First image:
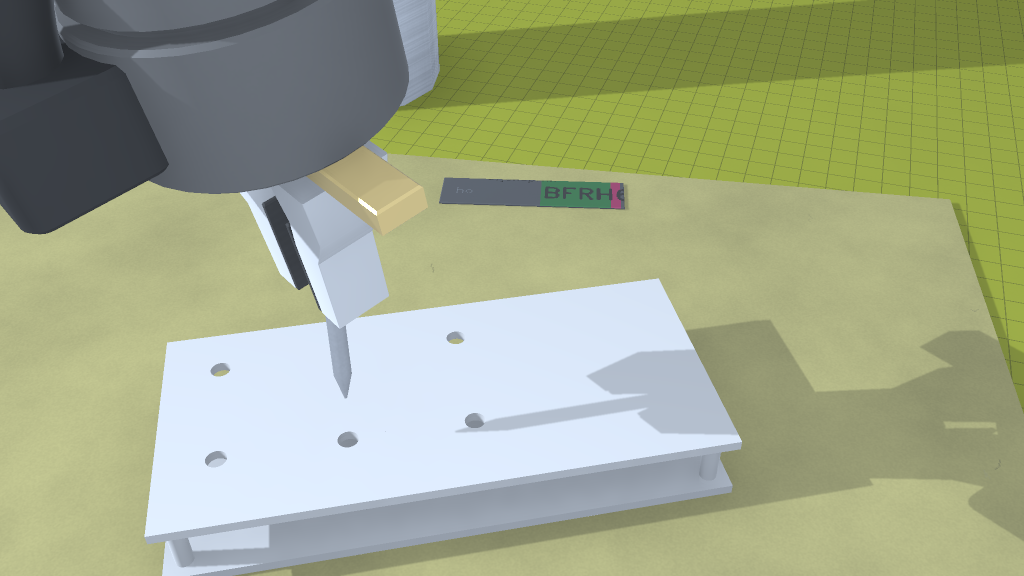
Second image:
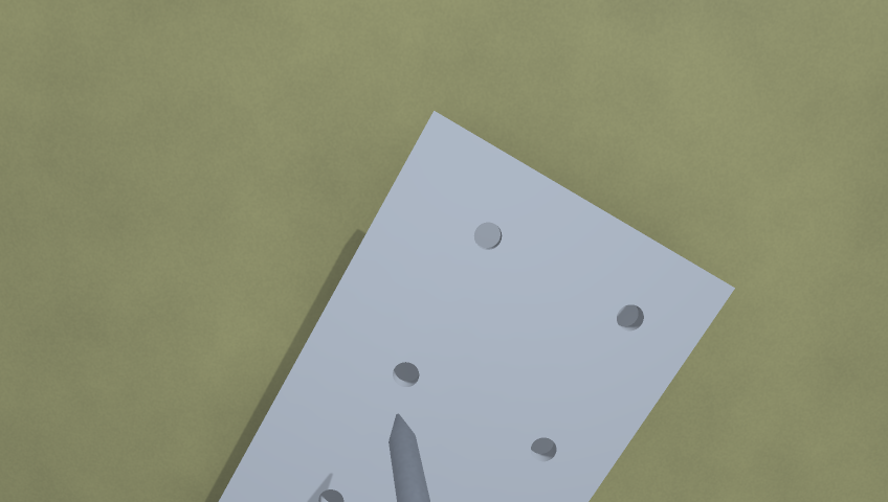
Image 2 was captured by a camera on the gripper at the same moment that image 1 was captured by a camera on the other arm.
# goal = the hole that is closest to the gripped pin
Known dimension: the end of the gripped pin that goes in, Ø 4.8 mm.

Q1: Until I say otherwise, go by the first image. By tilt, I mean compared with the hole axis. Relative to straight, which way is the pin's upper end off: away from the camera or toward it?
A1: Its upper end is off away from the camera.

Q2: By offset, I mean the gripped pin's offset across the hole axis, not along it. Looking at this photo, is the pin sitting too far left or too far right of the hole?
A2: It's sitting too far right.

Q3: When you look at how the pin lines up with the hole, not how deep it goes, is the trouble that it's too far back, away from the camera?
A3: Yes

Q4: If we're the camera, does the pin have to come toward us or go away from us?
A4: toward us
